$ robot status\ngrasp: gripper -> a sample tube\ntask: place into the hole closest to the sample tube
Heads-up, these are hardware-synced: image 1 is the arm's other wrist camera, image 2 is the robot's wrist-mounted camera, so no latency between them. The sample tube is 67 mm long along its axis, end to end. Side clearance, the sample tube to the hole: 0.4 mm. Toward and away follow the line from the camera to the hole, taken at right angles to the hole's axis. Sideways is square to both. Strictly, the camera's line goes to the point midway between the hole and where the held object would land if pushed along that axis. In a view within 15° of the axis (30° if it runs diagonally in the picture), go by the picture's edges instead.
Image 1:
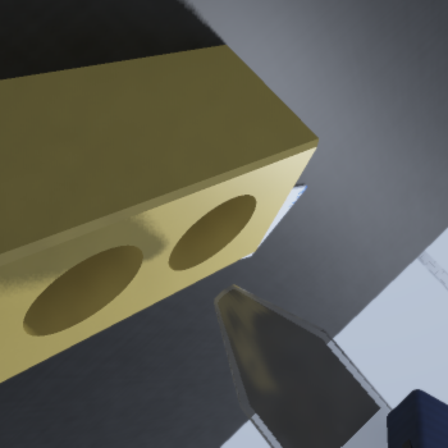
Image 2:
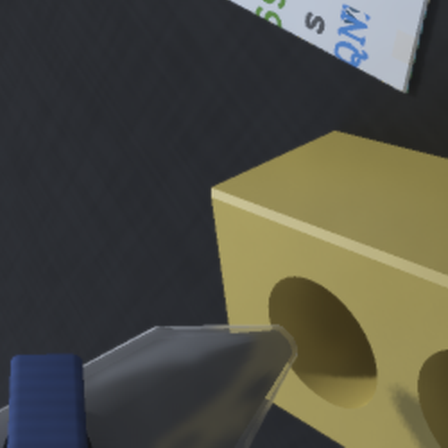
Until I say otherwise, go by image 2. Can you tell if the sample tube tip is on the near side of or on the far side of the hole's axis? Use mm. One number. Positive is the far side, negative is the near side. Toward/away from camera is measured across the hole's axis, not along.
-6.4

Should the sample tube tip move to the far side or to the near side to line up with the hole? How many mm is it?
far side, 6.4 mm

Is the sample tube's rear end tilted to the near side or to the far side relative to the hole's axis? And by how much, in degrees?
0 degrees

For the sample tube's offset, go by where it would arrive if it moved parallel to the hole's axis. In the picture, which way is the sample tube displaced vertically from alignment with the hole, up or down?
Up

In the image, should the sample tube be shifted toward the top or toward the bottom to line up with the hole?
Toward the bottom
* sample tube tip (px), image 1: (224, 294)
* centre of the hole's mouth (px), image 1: (214, 233)
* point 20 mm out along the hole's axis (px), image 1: (275, 305)
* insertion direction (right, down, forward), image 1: [-0.67, -0.67, 0.32]
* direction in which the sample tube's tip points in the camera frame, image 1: [-0.67, -0.67, 0.32]
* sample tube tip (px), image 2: (284, 342)
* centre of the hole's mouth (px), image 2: (319, 341)
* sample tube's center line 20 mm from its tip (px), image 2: (185, 401)
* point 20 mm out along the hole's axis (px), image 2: (229, 397)
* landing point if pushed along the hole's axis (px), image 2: (330, 314)
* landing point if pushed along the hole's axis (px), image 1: (193, 256)
